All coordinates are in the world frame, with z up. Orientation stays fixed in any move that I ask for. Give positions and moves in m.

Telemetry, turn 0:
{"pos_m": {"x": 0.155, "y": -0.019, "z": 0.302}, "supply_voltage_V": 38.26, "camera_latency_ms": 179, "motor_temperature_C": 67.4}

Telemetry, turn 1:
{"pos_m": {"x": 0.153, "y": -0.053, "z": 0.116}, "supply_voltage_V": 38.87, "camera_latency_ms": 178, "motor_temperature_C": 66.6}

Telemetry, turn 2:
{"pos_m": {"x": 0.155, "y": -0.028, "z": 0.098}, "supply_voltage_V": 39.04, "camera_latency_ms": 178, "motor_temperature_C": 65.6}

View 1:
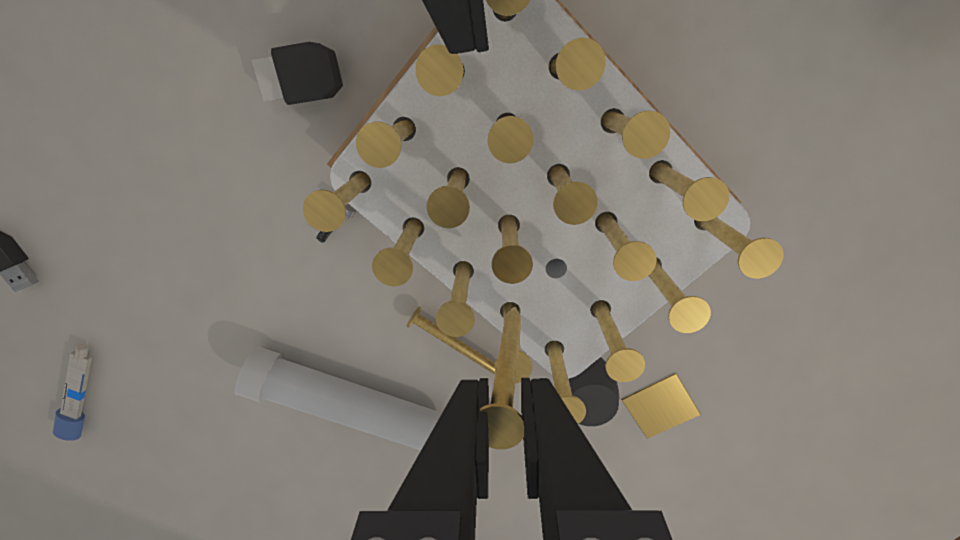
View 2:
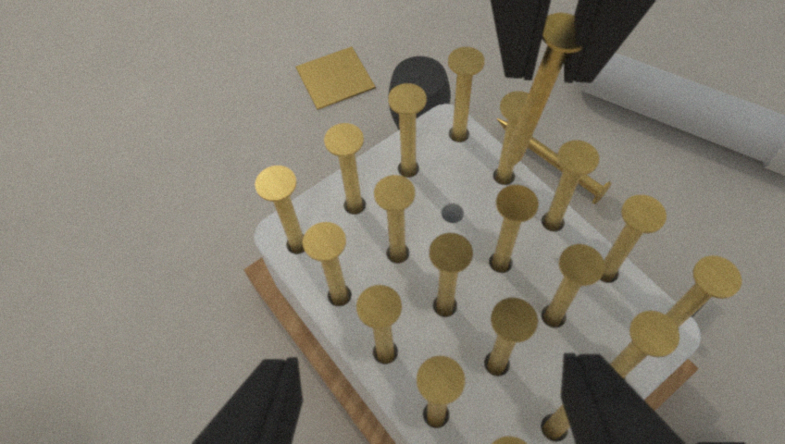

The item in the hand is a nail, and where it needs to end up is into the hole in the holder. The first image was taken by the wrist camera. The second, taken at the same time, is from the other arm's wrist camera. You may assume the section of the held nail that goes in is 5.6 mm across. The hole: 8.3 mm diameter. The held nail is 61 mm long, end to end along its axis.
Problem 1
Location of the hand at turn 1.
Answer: {"x": 0.153, "y": -0.053, "z": 0.116}
